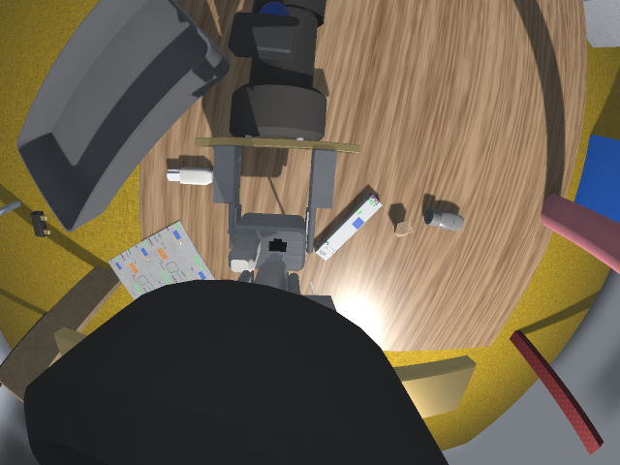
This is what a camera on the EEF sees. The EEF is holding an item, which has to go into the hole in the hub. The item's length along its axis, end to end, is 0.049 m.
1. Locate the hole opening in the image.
[277, 246]
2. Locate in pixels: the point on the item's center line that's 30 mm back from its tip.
[271, 282]
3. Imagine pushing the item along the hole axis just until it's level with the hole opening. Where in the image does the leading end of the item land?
[277, 253]
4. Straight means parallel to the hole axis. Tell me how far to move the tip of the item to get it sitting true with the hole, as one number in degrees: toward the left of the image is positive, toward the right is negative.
2°
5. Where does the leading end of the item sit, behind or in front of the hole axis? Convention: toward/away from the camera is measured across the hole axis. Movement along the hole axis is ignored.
behind
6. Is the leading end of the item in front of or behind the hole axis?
behind
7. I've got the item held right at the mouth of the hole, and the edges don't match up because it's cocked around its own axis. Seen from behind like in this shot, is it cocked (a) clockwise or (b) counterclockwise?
b
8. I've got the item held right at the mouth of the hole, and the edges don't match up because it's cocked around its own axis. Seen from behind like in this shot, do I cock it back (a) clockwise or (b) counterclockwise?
a
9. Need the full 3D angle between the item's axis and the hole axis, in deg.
2 deg
